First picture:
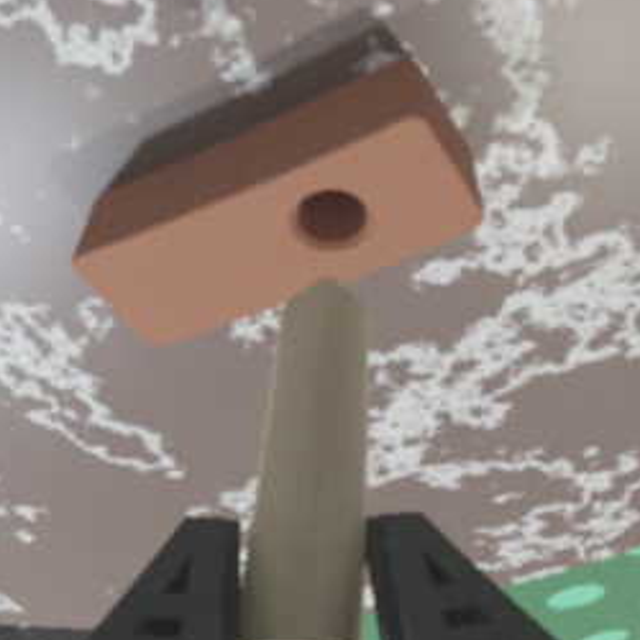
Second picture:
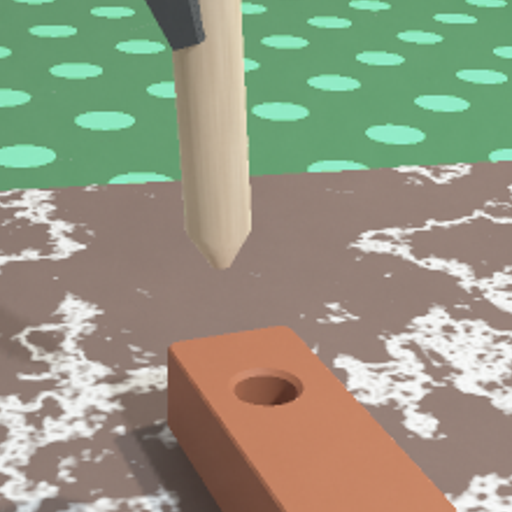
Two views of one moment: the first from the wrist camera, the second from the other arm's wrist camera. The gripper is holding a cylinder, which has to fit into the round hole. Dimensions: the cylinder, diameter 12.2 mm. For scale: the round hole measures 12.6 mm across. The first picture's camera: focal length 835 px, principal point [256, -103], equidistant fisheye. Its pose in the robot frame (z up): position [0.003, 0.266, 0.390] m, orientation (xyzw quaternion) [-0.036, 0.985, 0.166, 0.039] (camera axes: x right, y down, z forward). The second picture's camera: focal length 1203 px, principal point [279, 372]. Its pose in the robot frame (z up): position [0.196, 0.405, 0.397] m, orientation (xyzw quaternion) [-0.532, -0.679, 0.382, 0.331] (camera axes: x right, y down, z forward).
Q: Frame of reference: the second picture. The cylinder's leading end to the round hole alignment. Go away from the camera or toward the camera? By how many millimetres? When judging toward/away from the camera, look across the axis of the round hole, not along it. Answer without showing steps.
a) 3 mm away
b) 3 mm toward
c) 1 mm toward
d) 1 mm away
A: c
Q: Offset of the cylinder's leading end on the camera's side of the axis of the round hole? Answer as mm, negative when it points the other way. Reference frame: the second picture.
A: -1
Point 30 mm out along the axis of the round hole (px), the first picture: [328, 350]
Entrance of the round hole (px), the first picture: [331, 220]
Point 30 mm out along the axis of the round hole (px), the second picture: [272, 246]
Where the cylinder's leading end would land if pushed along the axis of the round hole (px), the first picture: [329, 178]
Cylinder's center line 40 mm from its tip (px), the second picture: [207, 51]
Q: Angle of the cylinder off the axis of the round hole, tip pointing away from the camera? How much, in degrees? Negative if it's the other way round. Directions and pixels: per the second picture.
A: 1
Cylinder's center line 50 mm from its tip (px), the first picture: [302, 591]
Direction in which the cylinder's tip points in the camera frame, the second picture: [0.03, 0.87, 0.50]
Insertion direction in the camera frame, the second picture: [-0.04, 0.87, 0.49]
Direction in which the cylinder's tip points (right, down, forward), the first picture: [0.11, -0.26, 0.96]
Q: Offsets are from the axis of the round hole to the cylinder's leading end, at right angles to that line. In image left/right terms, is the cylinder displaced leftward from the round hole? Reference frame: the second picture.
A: Yes
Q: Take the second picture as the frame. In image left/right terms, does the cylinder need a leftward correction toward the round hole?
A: No
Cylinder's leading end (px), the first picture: [326, 285]
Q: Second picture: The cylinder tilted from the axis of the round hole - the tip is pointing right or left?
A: Right
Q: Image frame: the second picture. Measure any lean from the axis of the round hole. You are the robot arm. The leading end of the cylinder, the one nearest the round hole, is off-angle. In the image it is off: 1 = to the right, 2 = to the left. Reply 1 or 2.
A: 1
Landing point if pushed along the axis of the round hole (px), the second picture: [218, 382]
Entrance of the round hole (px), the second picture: [266, 386]
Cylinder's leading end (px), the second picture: [220, 265]
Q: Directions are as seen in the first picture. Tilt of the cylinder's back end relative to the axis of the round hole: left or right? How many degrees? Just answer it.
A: Left, 1°
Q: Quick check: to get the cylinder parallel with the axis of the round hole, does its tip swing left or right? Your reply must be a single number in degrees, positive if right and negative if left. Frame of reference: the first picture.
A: -1
